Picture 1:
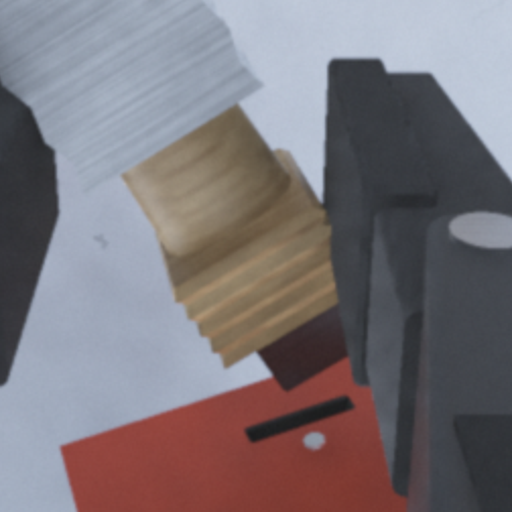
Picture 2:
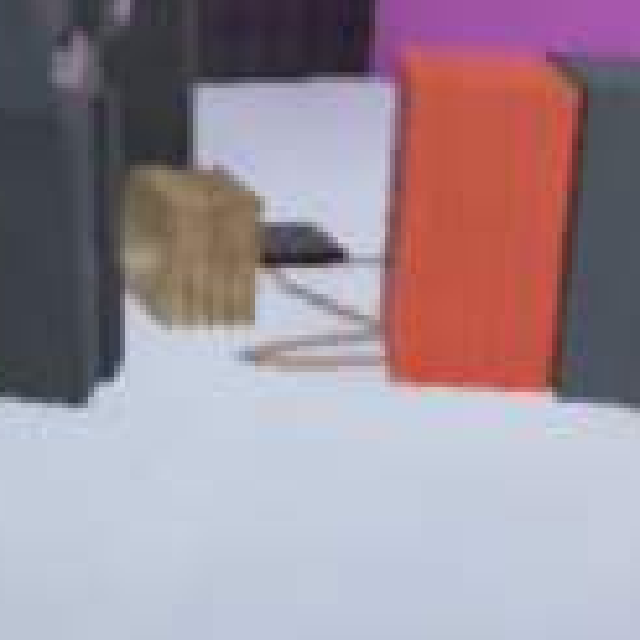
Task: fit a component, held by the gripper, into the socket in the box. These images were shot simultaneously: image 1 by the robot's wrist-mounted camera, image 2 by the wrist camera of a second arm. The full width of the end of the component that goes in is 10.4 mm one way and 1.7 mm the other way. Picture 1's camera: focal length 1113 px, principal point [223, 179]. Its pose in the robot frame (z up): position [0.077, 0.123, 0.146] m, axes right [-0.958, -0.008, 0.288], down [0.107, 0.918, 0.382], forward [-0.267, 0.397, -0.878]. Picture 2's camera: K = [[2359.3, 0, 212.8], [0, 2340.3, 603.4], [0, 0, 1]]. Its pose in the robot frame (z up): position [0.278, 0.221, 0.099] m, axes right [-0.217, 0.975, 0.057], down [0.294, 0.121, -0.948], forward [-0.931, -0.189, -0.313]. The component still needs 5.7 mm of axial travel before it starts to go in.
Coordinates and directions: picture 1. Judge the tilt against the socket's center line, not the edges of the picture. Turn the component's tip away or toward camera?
toward
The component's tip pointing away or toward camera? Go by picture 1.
away
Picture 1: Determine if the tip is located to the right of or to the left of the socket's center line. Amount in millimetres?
right, 4 mm
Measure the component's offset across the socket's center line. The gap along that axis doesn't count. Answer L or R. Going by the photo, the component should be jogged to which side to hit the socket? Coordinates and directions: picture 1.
L
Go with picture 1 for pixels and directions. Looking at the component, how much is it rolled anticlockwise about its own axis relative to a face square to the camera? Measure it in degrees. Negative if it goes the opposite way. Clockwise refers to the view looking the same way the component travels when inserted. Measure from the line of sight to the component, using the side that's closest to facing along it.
-5
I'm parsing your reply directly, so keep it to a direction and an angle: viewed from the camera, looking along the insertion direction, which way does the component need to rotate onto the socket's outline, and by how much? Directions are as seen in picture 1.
counterclockwise 6°
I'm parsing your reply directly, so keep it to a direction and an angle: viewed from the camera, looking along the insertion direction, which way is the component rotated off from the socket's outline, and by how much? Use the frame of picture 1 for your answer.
clockwise 6°
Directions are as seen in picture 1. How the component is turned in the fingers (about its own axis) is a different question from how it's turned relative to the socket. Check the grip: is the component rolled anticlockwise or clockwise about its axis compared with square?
anticlockwise
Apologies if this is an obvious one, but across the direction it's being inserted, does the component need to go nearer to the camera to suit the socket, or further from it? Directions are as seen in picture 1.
nearer
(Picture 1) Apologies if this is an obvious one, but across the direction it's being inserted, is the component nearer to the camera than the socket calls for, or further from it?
further
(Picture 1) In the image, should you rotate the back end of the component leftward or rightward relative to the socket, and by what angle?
Rightward, 20°
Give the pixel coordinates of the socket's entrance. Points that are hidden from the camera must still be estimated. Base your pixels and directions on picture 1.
[299, 418]
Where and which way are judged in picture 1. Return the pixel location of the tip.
[328, 361]
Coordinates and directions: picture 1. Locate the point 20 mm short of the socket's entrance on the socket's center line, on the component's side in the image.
[270, 248]
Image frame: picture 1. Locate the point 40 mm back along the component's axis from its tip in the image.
[111, 39]
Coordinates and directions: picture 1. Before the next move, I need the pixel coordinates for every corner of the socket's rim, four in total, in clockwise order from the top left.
[246, 429], [345, 396], [353, 407], [252, 441]
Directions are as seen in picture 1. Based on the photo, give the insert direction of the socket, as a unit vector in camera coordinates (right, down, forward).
[0.17, 0.88, 0.44]
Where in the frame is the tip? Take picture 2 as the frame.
[330, 244]
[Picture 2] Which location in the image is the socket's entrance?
[387, 256]
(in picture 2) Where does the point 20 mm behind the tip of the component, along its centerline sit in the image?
[143, 246]
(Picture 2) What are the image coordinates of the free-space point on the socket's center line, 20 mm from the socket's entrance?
[190, 244]
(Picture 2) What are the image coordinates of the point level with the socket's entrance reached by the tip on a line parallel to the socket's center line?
[386, 247]
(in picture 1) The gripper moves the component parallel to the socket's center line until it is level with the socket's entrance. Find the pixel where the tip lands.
[335, 408]
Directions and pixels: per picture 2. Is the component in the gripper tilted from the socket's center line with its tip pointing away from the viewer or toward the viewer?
away
